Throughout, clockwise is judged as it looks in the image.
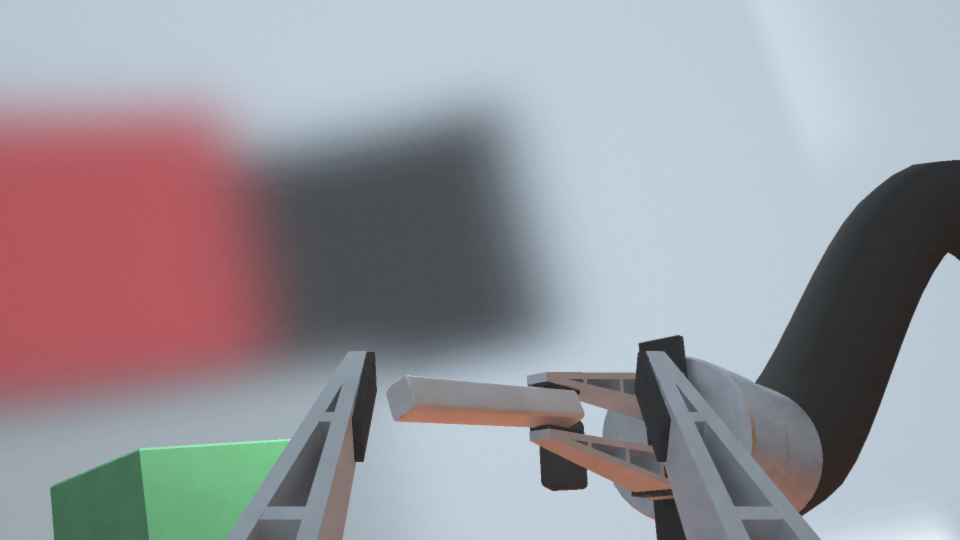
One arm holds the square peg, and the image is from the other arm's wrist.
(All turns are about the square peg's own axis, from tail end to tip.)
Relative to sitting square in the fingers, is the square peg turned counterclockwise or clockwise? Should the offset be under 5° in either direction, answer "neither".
counterclockwise
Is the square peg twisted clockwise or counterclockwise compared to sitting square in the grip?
counterclockwise
